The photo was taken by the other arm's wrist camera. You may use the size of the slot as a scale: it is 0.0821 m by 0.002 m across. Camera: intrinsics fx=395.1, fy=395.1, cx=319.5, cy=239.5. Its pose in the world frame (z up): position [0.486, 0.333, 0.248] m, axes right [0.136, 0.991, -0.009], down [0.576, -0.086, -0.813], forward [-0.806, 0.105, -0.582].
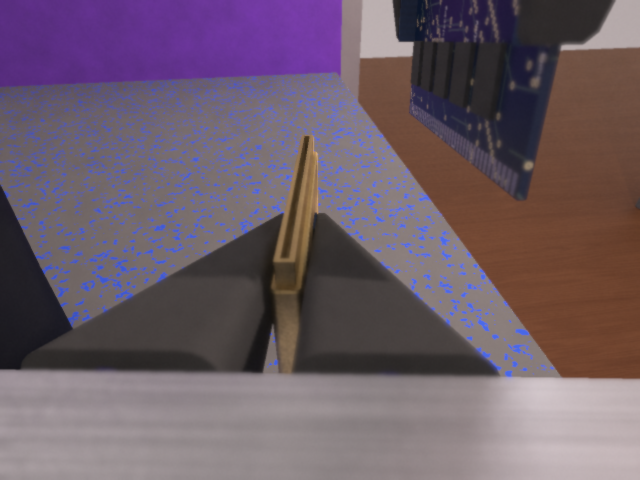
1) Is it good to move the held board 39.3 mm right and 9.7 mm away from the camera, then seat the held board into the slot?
Not yet. That move goes the wrong way. Tilt the held board's rear end 6° towards the camera, pivoting on its leading end. Roll it 2° clockwise, as seen from its rear end. Move the held board 39.3 mm left and 9.7 mm away from the camera. Then slide it straight in.

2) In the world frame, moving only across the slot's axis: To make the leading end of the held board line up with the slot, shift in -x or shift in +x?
-x

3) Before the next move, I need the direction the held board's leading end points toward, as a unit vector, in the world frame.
[0.15, -0.01, -0.99]

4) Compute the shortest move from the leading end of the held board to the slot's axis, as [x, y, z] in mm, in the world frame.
[-19.0, -35.7, -1.0]

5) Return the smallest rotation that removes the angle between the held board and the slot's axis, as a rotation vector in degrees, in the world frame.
[0, 6, 0]
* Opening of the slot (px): [299, 179]
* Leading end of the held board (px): [445, 141]
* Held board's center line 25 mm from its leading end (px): [459, 26]
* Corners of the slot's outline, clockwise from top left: [304, 137], [309, 137], [289, 254], [280, 254]
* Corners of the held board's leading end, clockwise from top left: [410, 114], [415, 114], [520, 196], [510, 196]
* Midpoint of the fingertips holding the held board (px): [450, 42]
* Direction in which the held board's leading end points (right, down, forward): [0.02, 0.89, 0.45]
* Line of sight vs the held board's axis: 77°
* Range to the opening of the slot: 12.1 cm
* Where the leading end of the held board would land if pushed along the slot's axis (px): [436, 198]
